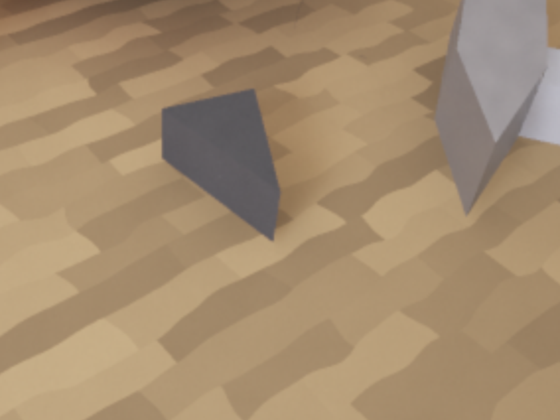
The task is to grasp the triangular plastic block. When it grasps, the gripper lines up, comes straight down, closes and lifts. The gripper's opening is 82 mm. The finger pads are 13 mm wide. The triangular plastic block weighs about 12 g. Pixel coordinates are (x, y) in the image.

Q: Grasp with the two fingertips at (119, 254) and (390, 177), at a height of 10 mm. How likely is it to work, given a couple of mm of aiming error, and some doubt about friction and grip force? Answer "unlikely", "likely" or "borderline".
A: likely
